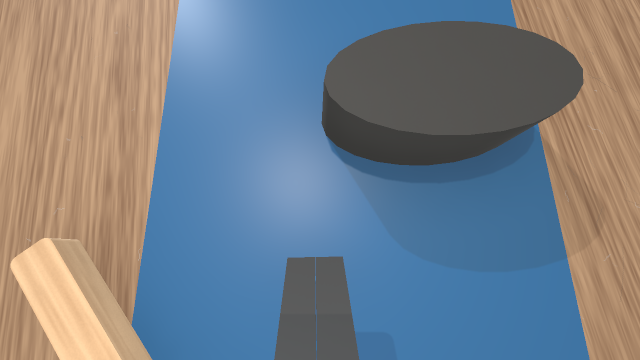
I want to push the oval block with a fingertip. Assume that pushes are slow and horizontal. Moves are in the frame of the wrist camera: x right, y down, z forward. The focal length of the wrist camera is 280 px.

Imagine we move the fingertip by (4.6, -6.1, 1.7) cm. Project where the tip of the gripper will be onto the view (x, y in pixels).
(428, 115)

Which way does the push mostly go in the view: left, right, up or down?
up

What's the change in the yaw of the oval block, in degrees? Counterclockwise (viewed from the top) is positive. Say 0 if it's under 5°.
0
